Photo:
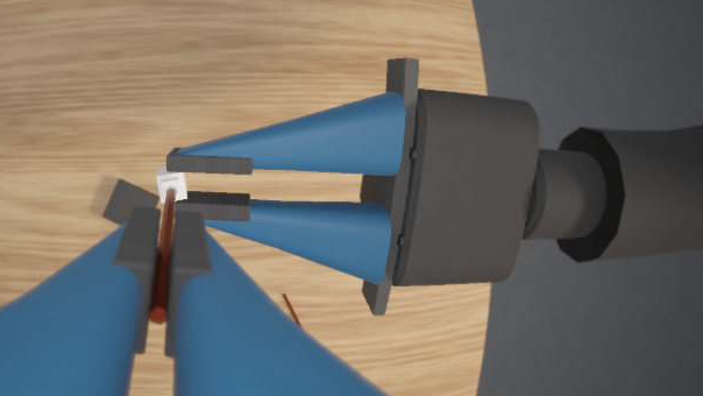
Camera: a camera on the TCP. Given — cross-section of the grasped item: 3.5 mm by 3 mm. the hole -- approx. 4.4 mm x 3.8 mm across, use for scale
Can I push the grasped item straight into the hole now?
Yes. It's lined up and straight, so slide it straight in.
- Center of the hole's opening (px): (171, 191)
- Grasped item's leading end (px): (171, 192)
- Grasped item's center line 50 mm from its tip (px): (165, 242)
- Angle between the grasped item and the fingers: 0°
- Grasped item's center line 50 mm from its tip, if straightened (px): (166, 243)
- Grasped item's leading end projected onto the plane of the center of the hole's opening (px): (171, 191)
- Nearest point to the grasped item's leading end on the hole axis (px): (171, 192)
